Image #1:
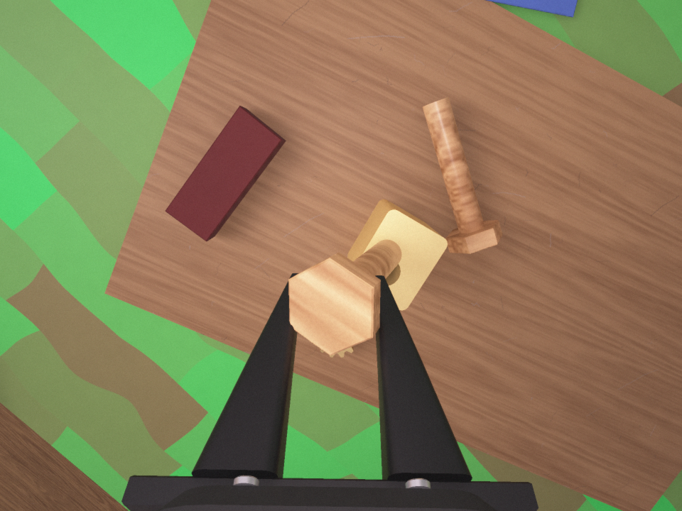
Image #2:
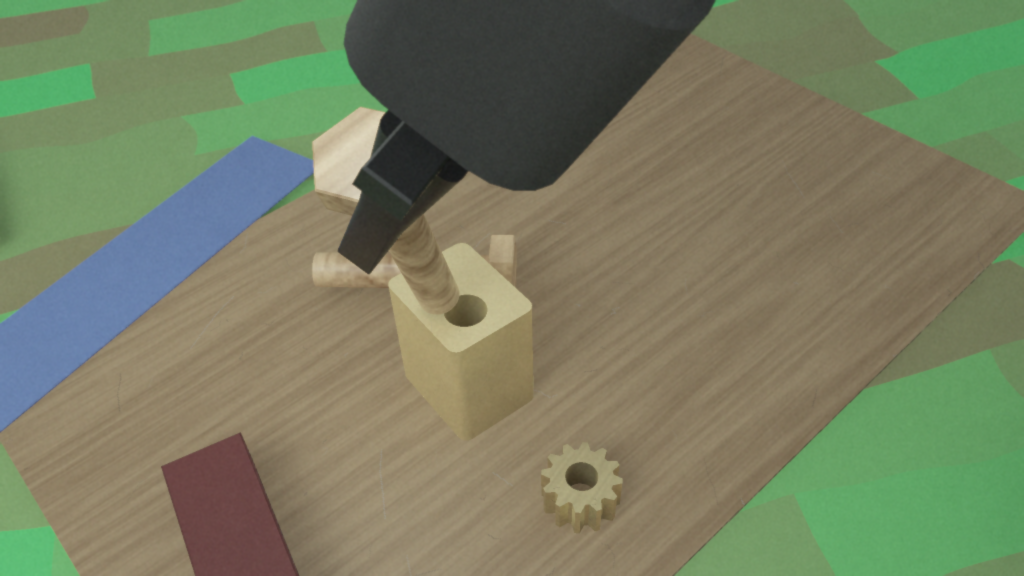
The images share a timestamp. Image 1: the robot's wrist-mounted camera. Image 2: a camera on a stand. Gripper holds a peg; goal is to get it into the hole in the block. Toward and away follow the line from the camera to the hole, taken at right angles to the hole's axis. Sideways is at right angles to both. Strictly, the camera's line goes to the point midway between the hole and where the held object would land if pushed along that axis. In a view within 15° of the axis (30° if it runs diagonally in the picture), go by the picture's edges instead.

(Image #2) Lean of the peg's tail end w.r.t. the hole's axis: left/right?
Left

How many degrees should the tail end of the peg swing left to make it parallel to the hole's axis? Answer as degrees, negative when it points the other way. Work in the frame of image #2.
-10

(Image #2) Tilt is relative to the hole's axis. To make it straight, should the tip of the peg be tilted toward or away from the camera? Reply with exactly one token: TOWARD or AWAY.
TOWARD

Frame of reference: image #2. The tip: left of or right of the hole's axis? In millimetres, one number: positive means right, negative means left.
-7.8

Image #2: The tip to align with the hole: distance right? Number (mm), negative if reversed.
7.8

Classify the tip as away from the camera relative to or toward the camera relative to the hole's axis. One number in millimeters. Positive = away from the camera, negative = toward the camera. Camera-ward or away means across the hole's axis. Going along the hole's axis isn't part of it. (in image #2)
4.6

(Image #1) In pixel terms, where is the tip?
(387, 254)

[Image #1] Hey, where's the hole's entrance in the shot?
(385, 271)

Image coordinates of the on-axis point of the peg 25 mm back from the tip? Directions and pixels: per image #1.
(373, 267)

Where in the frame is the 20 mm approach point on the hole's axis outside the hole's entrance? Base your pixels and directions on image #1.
(390, 284)

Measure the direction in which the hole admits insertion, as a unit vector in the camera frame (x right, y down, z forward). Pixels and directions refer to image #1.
[-0.01, -0.23, 0.97]

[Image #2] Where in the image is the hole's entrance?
(465, 310)

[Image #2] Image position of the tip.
(438, 295)

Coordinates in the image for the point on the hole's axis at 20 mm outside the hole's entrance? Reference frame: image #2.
(460, 265)

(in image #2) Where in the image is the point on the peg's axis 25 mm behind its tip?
(418, 257)

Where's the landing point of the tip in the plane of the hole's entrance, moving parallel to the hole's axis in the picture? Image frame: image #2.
(439, 302)

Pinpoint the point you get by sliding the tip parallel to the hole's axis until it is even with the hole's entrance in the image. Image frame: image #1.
(386, 252)
